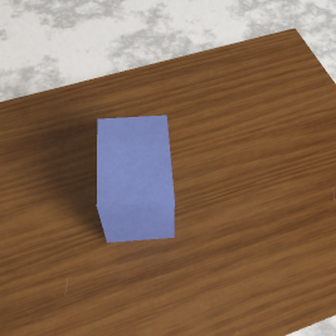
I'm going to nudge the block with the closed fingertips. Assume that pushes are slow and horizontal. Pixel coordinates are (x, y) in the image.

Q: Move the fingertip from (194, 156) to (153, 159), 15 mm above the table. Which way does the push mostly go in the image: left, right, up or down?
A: left

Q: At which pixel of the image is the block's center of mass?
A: (136, 179)

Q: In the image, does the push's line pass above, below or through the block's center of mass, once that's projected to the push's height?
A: Above it

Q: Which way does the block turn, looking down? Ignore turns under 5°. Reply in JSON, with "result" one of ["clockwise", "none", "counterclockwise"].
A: {"result": "counterclockwise"}
